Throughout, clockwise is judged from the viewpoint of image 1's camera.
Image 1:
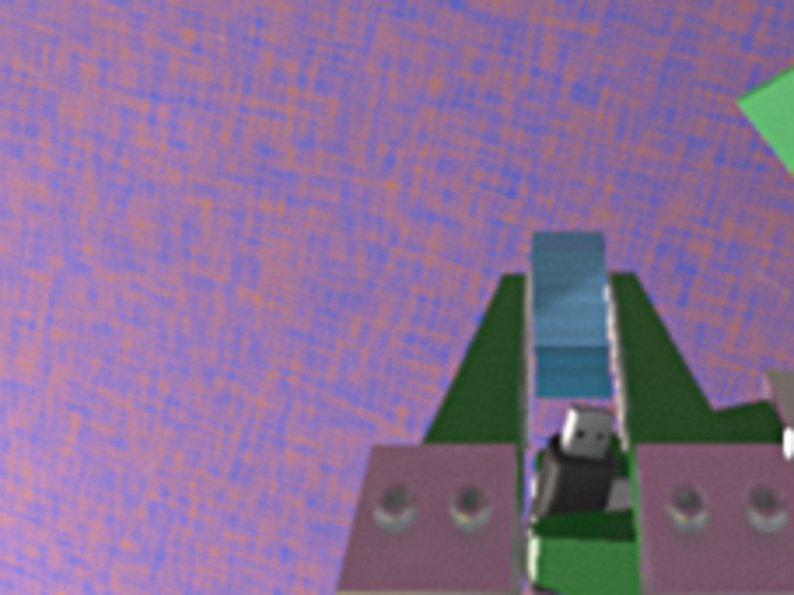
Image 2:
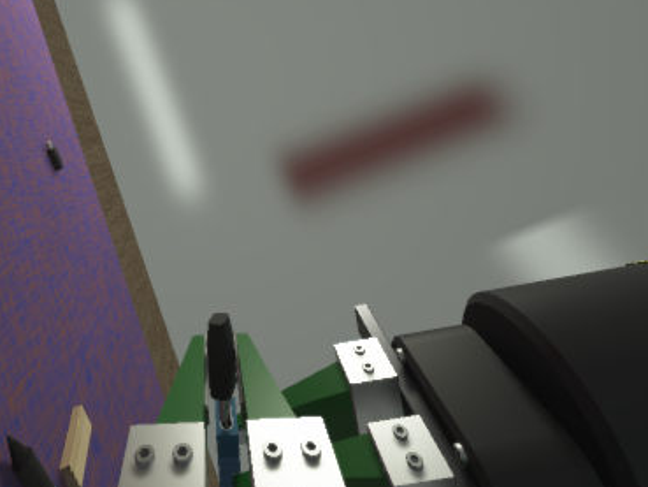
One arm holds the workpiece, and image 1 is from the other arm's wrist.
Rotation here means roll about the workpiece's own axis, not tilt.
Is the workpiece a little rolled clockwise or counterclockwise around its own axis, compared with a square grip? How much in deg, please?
15.4 degrees counterclockwise
